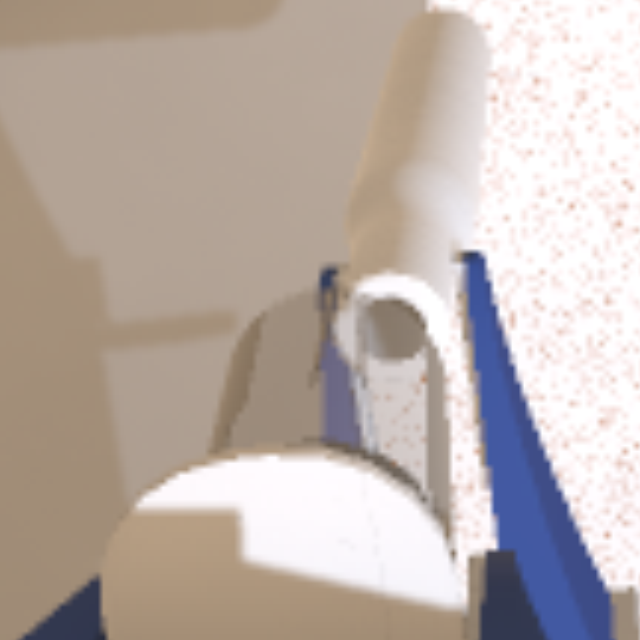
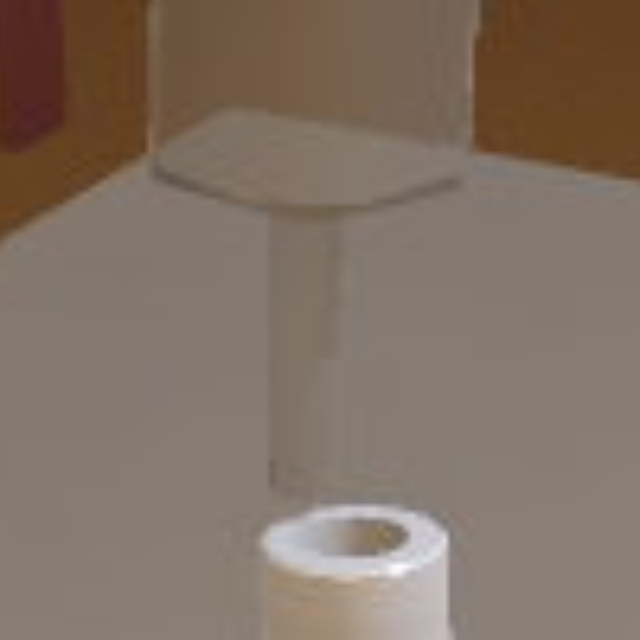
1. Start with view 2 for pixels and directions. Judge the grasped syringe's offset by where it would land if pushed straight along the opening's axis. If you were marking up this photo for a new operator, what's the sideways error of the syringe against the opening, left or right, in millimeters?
Left, 3.9 mm
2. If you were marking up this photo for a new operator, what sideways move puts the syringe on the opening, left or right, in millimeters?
Right, 3.9 mm
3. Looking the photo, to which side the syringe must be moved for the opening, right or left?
Right
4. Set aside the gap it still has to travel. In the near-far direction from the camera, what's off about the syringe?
It's too far from the camera.
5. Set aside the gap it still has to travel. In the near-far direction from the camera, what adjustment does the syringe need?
Move it nearer the camera.
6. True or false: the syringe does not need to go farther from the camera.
True
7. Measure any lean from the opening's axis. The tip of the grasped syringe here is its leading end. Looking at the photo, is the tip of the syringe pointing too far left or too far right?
It's pointing too far left.
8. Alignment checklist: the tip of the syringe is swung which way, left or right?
left
